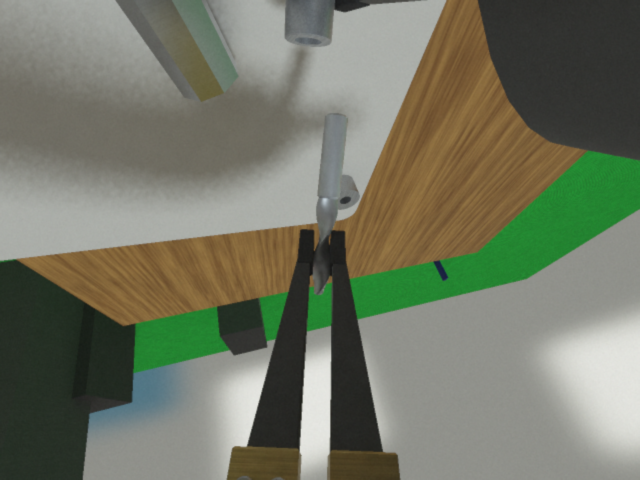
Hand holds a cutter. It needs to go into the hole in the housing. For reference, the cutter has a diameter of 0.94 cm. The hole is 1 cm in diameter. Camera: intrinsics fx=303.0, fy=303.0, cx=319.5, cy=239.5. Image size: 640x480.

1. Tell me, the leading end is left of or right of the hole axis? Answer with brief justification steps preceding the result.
Leading end at (336, 115), hole at (308, 41)
Gap along the axis ≈ 24.4 mm
Pushed straight in, it lands at (343, 44)
Its miss has a component of 35.3 px right
Scale that way ≈ 2.71 px/mm
Offset = 35.3 / 2.71 = 13.0 mm
So: Right
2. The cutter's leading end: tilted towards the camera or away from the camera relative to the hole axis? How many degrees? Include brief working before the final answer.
If it were straight, the cutter would be seen about 88° from end-on
It's seen about 76° from end-on
Its tail end leans 88 - 76 = 12° towards the camera, so its leading end points away from the camera
So: Away, 12 degrees
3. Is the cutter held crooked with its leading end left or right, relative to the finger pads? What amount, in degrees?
Right, 4 degrees
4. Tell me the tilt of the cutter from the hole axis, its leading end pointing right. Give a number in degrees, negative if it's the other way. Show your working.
Leading end at (336, 115)
50 mm back along its center line: (324, 238)
If it were straight, that would be at (326, 233)
The difference has a component of 2.6 px left
At about 2.26 px/mm, that's 2.6 / 2.26 = 1.2 mm
Its tail end leans asin(1.2 / 50) = 1° that way, so its leading end points right
So: 1
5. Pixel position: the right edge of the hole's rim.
(321, 42)
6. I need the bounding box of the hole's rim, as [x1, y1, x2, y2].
[294, 37, 321, 44]
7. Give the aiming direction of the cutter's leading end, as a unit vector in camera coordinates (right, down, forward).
[0.10, -0.98, -0.15]
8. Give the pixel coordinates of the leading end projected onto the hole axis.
(304, 112)
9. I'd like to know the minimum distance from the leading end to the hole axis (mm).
13.0 mm
